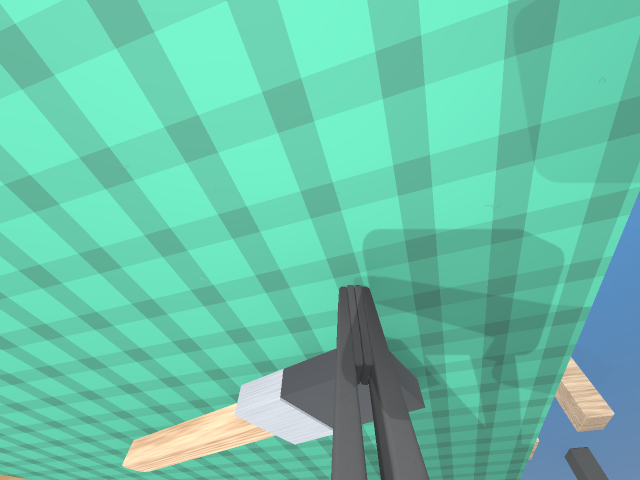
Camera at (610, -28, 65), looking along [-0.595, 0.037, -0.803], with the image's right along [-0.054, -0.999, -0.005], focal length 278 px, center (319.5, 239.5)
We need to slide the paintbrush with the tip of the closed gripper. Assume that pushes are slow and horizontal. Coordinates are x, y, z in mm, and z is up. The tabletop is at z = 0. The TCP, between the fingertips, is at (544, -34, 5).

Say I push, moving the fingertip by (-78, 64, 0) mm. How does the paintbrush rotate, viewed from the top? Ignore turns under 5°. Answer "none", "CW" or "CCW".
none

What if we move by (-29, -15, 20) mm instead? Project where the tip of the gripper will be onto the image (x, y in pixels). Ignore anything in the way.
(404, 403)

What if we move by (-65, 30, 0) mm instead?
(283, 394)
